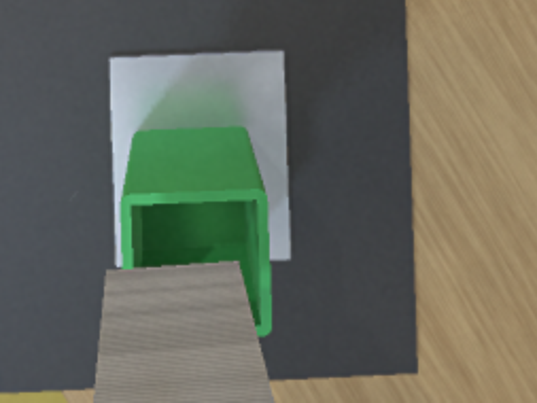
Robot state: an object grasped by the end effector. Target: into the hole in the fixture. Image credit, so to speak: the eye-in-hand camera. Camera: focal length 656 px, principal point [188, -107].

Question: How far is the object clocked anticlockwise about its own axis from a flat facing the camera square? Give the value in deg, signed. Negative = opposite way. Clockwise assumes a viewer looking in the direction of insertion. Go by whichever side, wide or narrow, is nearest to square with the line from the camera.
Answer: -2.1
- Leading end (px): [174, 330]
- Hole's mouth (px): [196, 265]
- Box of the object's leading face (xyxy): [106, 260, 242, 402]
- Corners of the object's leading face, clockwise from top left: [106, 270], [238, 260], [242, 390], [110, 402]
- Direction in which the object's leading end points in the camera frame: [-0.07, 0.00, 1.00]
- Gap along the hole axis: 19.7 mm
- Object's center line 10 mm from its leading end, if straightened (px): [174, 372]
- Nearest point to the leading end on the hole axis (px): [199, 329]
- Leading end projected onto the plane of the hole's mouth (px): [175, 266]
